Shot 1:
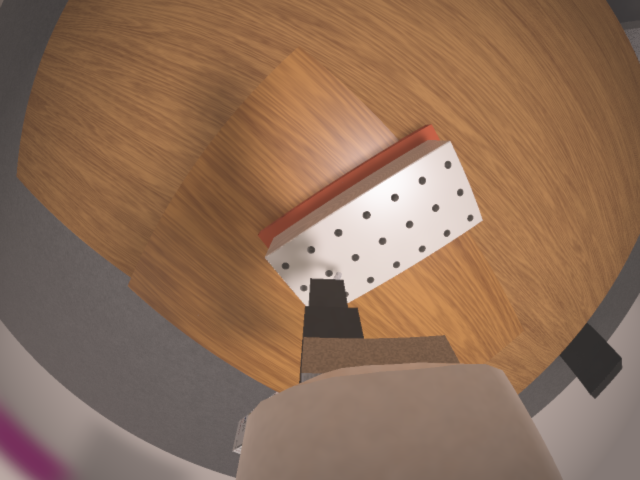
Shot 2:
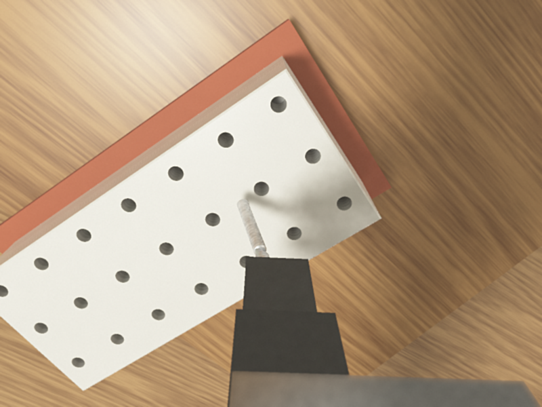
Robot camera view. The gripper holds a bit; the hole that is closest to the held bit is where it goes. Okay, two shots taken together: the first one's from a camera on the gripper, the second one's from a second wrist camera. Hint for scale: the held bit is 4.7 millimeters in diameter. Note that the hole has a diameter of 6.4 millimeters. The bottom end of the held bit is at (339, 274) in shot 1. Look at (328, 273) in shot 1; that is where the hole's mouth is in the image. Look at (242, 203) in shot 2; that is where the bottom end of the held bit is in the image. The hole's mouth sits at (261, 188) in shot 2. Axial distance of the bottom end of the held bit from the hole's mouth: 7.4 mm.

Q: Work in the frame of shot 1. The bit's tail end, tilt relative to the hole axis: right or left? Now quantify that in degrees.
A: left, 12.7°
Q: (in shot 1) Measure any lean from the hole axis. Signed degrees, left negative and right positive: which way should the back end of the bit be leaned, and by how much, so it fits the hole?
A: +12.7°
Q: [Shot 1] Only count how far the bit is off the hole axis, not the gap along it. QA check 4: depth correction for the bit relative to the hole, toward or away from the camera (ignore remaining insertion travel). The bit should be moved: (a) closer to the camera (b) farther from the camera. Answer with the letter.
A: b
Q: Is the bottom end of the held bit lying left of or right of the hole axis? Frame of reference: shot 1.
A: right
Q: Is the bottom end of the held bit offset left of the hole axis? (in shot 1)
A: no
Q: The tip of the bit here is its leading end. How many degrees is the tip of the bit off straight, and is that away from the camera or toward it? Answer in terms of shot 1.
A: 12.0°, away from the camera
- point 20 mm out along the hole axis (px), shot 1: (329, 286)
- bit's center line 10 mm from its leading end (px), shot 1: (336, 278)
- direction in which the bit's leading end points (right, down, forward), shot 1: [0.23, -0.22, 0.95]
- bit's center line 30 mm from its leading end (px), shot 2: (260, 250)
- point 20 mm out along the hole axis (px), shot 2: (261, 209)
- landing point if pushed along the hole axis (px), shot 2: (243, 196)
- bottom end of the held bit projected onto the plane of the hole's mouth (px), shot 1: (338, 269)
